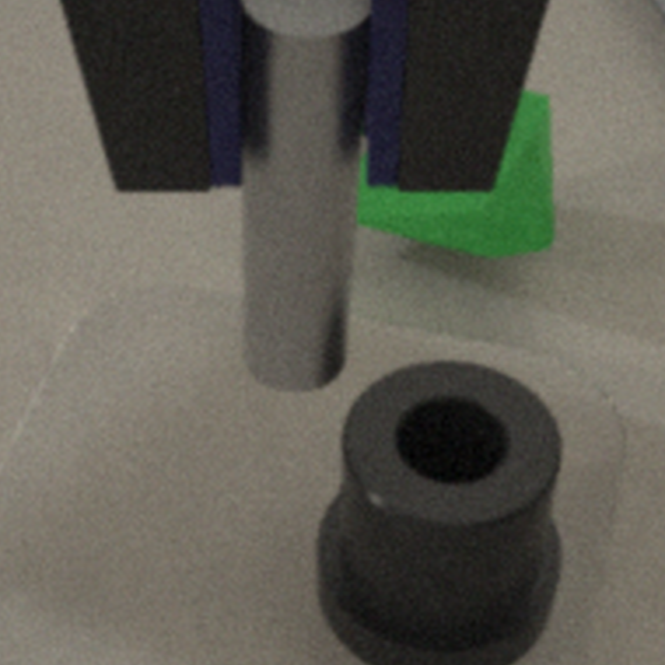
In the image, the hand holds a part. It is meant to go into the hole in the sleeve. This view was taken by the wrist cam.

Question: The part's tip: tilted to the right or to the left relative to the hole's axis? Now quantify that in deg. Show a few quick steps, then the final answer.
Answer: Tip at (294, 353)
30 mm back along its center line: (306, 37)
If it were straight, that would be at (292, 37)
The difference has a component of 13.7 px to the right
At about 15.4 px/mm, that's 13.7 / 15.4 = 0.9 mm
Its top leans asin(0.9 / 30) = 2° that way, so its tip points to the left
Answer: Left, 2 deg
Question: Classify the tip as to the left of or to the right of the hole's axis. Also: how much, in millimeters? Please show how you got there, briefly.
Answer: Tip at (294, 353), hole at (452, 439)
Gap along the axis ≈ 9.5 mm
Pushed straight in, it lands at (295, 430)
Its miss has a component of 157.1 px to the left
Scale that way ≈ 11.82 px/mm
Offset = 157.1 / 11.82 = 13.3 mm
Answer: Left, 13.3 mm
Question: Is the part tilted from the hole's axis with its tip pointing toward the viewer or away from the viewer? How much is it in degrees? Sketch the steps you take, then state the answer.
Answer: Tip at (294, 353)
30 mm back along its center line: (306, 37)
If it were straight, that would be at (292, 37)
The difference has a component of 1.2 px away from the viewer
At about 9.62 px/mm, that's 1.2 / 9.62 = 0.1 mm
Its top leans asin(0.1 / 30) = 0° that way
Answer: 0 deg
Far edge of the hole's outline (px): (452, 397)
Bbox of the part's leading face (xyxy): [242, 316, 346, 392]
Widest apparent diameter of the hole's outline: 110 px
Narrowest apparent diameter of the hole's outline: 84 px
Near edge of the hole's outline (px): (451, 482)
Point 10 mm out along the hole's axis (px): (461, 358)
